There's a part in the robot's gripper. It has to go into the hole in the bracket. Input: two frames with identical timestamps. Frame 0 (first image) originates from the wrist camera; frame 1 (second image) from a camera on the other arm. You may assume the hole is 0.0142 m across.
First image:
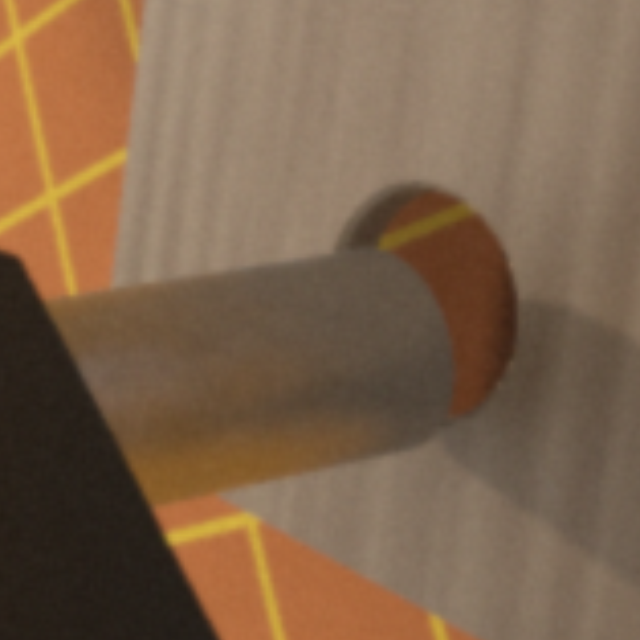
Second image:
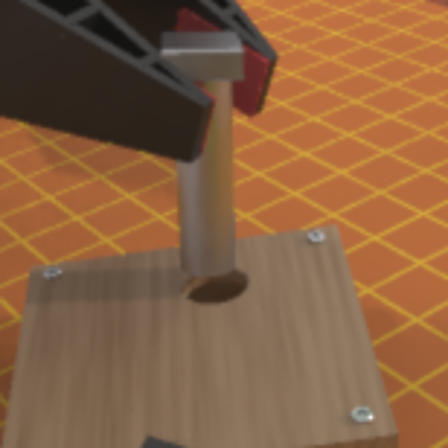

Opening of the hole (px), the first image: (417, 303)
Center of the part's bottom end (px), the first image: (382, 348)
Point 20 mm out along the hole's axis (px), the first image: (170, 320)
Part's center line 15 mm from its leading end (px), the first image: (173, 388)
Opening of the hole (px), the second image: (215, 284)
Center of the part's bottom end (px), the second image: (208, 265)
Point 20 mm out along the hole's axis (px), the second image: (202, 204)
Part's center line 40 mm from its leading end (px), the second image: (202, 83)
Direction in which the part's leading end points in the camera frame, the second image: [0.00, 0.88, 0.47]
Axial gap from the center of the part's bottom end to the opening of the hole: 4 mm
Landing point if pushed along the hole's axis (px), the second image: (210, 279)
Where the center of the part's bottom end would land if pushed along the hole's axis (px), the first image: (424, 344)
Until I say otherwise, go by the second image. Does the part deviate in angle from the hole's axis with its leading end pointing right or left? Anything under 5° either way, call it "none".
Left
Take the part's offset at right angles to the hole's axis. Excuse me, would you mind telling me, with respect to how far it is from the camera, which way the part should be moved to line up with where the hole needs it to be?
Nearer the camera
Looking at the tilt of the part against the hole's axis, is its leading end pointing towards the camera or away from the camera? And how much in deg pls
Towards, 7°
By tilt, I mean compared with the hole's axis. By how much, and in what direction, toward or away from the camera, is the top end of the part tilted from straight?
7° away from the camera
